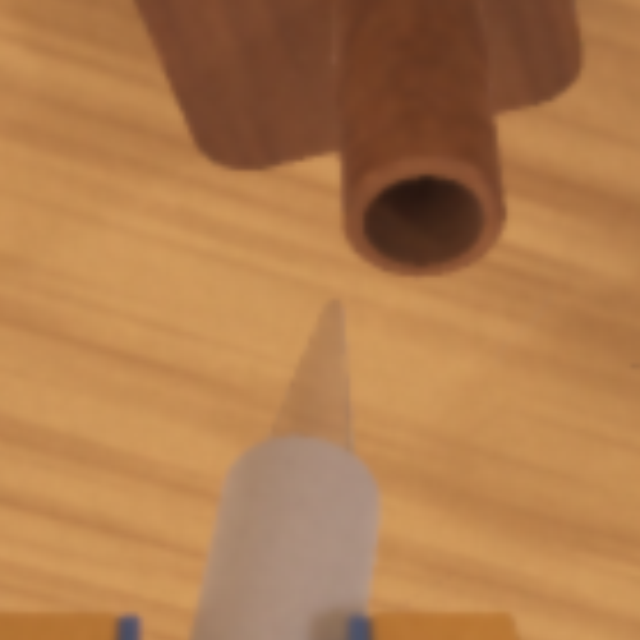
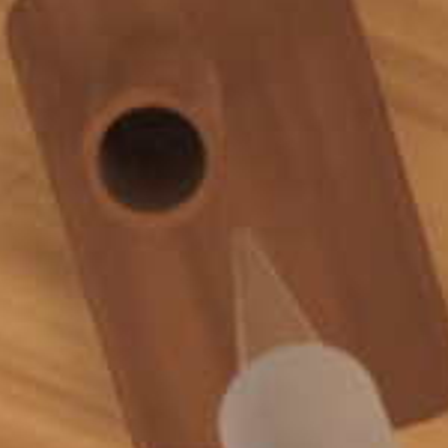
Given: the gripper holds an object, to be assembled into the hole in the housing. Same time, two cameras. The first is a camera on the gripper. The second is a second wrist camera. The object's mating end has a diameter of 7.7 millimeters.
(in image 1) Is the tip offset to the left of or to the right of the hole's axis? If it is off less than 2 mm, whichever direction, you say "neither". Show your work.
Tip at (334, 307), hole at (424, 221)
Gap along the axis ≈ 12.9 mm
Pushed straight in, it lands at (329, 195)
Its miss has a component of 92.8 px to the left
Scale that way ≈ 12.37 px/mm
Offset = 92.8 / 12.37 = 7.5 mm
Answer: Left
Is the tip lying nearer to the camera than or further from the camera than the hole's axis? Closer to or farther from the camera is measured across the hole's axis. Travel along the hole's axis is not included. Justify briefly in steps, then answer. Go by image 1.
Image 1: tip at (334, 307), hole at (424, 221)
Image 2: tip at (242, 235), hole at (151, 159)
Let g be the gap along the axis, d the offset away from image 1's camera, and s the offset to the right in image 1
s ≈ -7.5 mm
In image 1 it looks 6.0 mm out along the axis: 0.68 g + 0.73 d + 0.02 s = 6.0
In image 2 it looks 5.6 mm out along the axis: 0.26 g - 0.95 d + 0.16 s = 5.6
Solving: g = 12.9 mm, d = -3.6 mm
Answer: Nearer
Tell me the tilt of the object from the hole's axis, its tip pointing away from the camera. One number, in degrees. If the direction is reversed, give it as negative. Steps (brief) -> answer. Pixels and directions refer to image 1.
If it were straight, the object would be seen about 44° from end-on
It's seen about 33° from end-on
Its tail end leans 44 - 33 = 11° nearer to the camera, so its tip points further from the camera
Answer: +11
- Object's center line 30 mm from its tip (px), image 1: (293, 546)
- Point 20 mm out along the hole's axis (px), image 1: (438, 399)
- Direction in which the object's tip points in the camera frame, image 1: [0.12, -0.56, 0.82]
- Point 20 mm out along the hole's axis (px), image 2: (146, 226)
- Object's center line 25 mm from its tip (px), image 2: (299, 416)
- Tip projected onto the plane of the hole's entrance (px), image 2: (237, 192)
